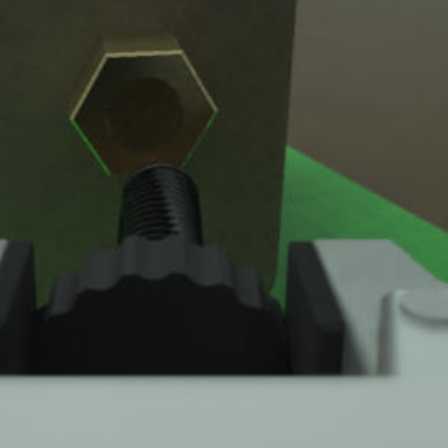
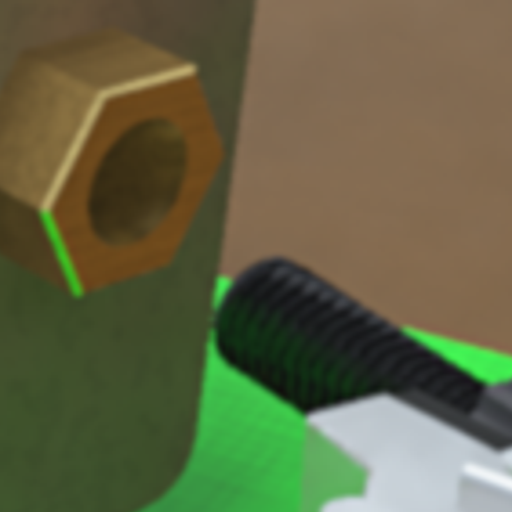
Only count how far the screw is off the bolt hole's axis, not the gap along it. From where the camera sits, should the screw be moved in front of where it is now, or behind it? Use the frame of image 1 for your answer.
in front
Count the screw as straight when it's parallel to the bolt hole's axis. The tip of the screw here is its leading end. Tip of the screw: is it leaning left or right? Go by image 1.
Right.
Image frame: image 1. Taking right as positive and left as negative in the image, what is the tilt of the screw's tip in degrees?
8°
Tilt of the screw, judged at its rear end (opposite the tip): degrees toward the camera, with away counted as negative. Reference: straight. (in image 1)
3°
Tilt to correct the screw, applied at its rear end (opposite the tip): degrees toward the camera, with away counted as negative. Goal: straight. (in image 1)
-3°
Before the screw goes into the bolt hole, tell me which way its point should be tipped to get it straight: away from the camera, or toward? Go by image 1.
Toward
